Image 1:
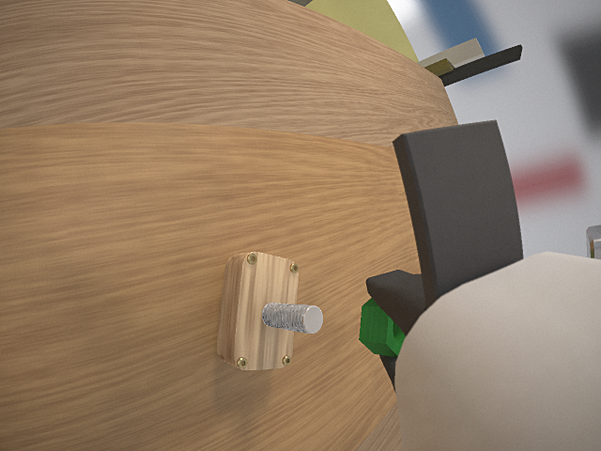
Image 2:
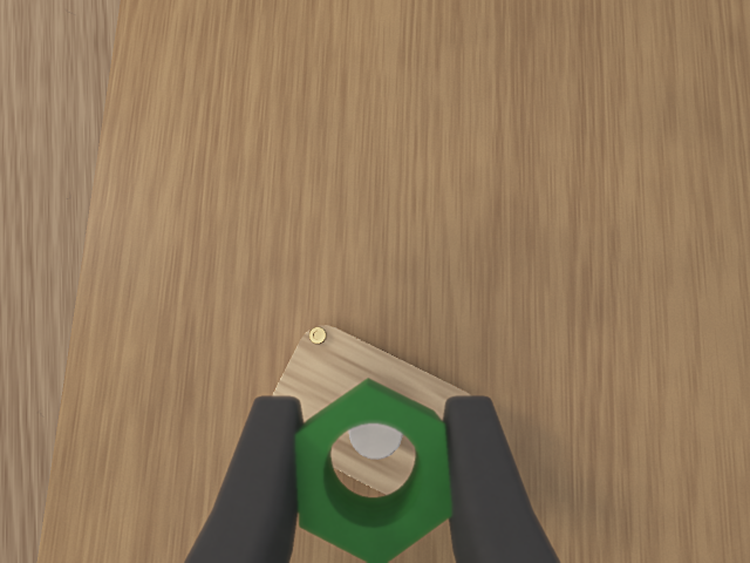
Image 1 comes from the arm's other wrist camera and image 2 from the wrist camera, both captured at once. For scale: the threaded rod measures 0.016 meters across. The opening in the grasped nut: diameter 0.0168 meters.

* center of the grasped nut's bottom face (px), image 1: (376, 322)
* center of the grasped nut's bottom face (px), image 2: (373, 453)
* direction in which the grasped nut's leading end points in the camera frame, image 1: [-0.68, 0.16, 0.72]
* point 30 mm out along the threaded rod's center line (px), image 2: (373, 457)

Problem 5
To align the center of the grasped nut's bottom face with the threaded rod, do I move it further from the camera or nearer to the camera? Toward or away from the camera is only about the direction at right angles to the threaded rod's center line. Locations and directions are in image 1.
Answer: nearer

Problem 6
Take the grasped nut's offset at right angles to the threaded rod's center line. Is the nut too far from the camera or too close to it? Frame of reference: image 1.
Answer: Too far from the camera, by 2.2 mm.
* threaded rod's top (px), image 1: (314, 319)
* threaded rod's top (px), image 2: (375, 431)
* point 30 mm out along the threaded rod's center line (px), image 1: (360, 323)

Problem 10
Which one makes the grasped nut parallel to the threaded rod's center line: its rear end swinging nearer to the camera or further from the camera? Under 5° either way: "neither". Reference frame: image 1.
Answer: neither
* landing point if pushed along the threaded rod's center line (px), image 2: (376, 422)
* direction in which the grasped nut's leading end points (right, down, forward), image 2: [0.00, 0.12, 0.99]
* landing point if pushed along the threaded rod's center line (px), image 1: (317, 318)
